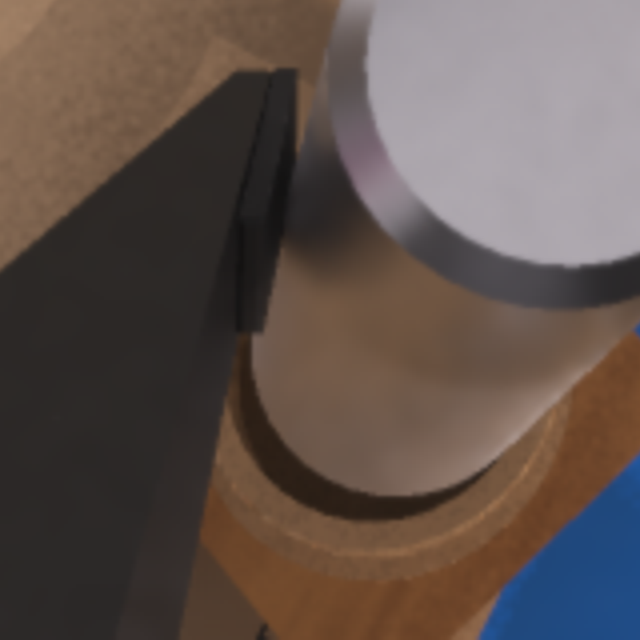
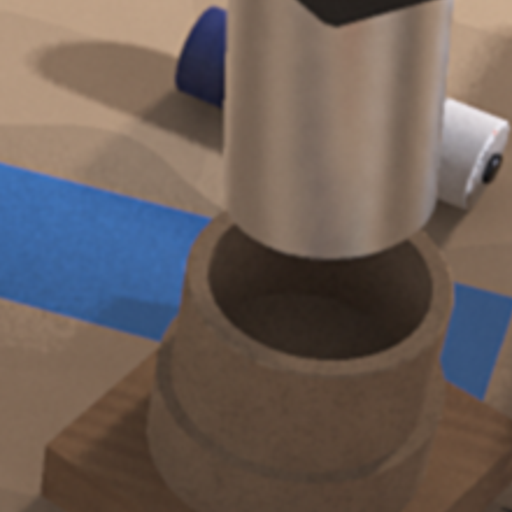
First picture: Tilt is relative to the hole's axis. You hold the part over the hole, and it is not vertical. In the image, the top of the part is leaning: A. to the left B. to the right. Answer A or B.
B
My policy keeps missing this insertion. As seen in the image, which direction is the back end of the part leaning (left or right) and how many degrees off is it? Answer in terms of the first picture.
Right, 7 degrees
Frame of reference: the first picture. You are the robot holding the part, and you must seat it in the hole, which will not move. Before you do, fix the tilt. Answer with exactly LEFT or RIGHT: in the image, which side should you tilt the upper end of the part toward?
LEFT
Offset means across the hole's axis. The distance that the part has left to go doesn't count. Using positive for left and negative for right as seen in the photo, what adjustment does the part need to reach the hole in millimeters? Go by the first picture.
+1.9 mm
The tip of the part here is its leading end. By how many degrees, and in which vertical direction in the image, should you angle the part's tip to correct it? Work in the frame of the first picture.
5° up
